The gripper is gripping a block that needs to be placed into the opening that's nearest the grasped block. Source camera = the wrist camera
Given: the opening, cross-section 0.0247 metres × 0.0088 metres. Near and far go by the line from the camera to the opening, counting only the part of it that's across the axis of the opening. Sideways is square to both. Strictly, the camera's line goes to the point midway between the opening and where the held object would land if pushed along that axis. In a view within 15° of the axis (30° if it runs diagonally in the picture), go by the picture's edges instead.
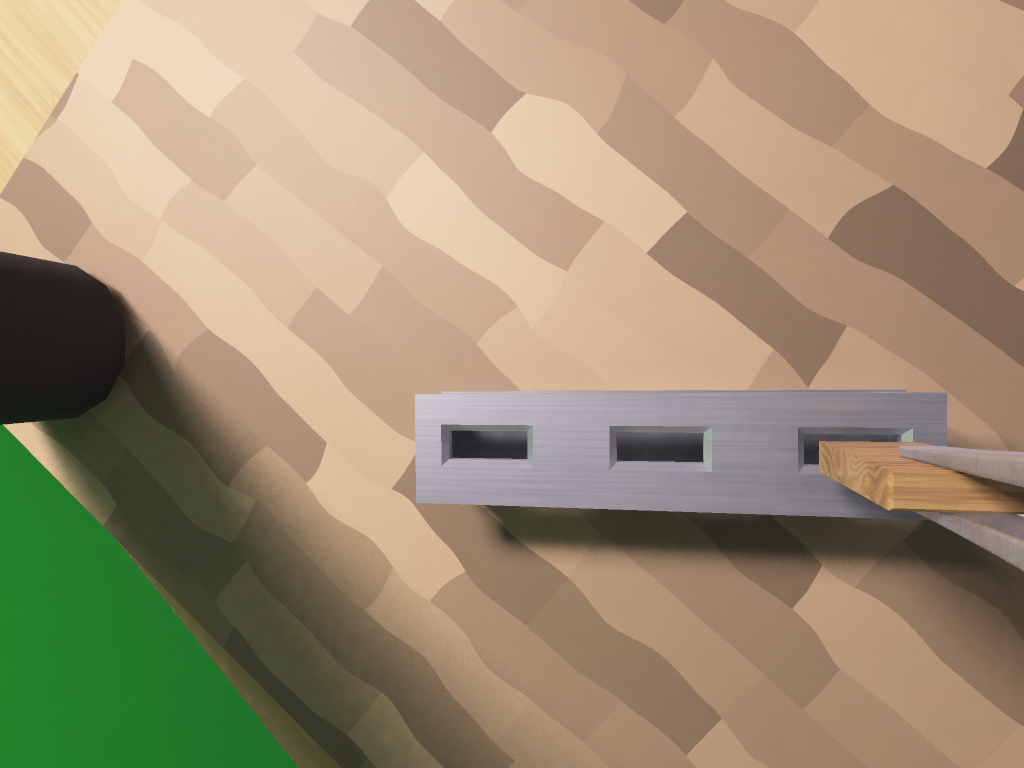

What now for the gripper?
It's lined up and straight, so slide it straight in.
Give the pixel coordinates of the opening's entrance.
[854, 451]
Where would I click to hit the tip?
[868, 456]
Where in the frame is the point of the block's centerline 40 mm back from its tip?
[943, 485]
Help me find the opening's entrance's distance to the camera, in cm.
19.5 cm
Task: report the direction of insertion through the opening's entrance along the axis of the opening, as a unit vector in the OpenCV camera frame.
[0.20, -0.02, 0.98]
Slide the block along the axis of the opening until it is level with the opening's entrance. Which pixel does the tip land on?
[854, 451]
